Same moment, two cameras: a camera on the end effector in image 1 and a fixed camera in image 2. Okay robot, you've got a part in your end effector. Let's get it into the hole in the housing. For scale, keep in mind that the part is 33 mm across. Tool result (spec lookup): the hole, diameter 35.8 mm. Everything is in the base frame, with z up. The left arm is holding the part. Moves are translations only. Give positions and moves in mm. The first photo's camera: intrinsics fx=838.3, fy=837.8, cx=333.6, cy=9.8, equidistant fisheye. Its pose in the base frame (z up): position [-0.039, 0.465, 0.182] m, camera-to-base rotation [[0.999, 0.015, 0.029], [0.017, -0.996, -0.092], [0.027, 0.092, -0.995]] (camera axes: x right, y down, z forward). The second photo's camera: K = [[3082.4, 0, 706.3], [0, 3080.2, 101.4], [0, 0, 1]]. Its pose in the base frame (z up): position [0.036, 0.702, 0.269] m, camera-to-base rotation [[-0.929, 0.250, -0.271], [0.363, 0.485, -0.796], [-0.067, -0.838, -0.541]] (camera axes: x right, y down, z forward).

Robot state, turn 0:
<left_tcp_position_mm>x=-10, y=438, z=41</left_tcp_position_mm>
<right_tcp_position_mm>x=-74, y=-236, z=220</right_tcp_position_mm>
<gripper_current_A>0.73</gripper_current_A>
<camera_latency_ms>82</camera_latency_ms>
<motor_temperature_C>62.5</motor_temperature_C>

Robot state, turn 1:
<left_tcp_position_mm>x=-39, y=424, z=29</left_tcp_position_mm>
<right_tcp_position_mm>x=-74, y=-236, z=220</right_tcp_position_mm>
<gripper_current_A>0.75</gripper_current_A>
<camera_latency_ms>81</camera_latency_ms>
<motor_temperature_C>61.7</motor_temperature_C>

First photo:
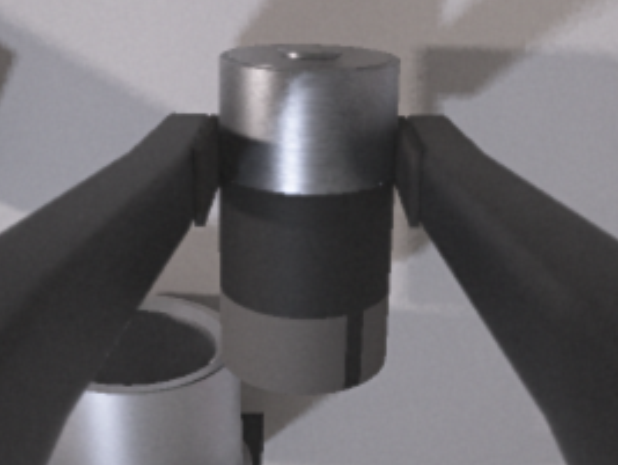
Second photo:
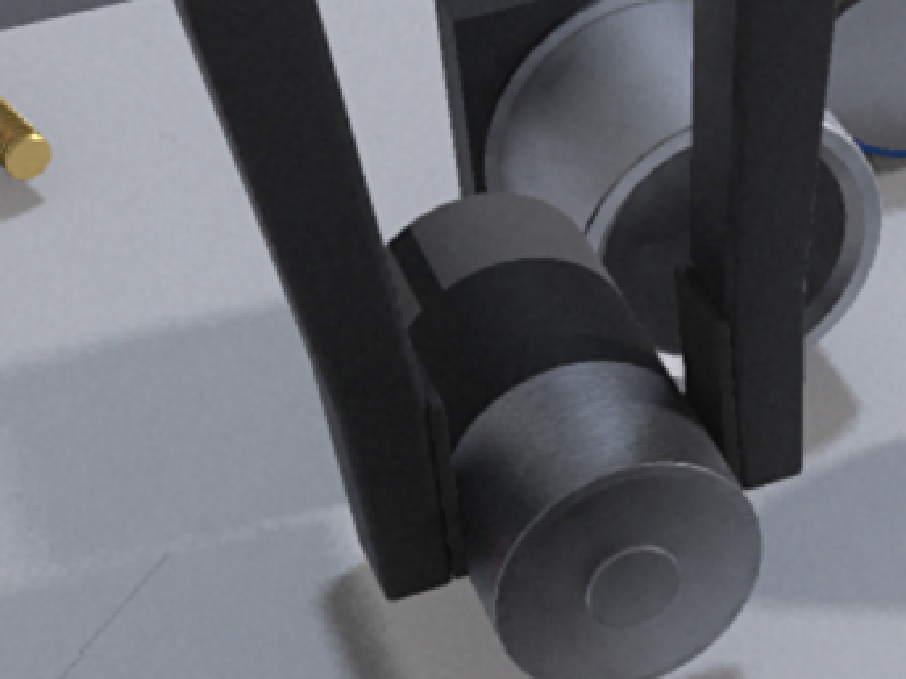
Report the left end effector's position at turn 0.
x=-10, y=438, z=41
